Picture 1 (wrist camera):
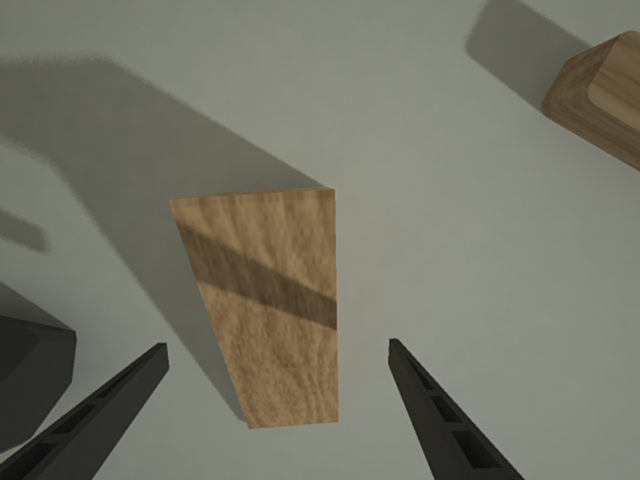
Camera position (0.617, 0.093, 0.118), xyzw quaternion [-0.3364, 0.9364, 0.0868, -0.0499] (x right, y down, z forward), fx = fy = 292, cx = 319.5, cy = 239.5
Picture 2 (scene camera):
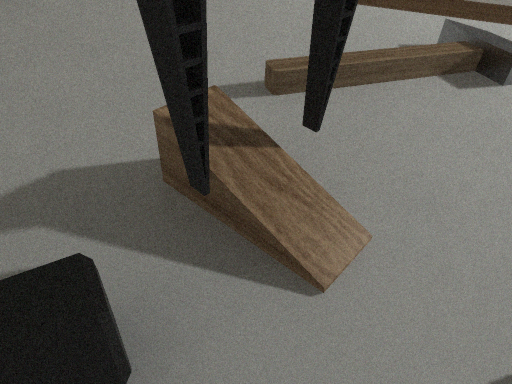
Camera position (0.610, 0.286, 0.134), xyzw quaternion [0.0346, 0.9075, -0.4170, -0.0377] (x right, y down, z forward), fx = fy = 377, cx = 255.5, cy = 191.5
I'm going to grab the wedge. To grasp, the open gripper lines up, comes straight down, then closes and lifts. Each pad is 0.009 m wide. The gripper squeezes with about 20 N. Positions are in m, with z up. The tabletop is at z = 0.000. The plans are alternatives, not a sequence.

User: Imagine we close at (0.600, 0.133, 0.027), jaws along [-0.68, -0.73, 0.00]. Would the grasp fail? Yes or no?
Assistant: No

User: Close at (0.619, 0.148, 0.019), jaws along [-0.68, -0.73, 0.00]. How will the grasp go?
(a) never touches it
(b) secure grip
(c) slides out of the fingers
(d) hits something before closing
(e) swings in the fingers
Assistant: d

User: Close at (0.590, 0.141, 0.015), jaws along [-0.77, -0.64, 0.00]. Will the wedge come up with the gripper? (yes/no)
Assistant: yes

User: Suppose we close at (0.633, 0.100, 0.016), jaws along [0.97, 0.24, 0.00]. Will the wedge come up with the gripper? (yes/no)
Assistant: no

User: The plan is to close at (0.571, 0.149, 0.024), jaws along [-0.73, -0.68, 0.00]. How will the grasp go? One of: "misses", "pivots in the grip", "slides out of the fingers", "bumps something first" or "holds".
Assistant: misses

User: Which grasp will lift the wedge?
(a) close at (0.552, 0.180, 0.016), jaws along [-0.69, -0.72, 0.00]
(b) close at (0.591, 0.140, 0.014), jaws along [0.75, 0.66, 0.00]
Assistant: (b)
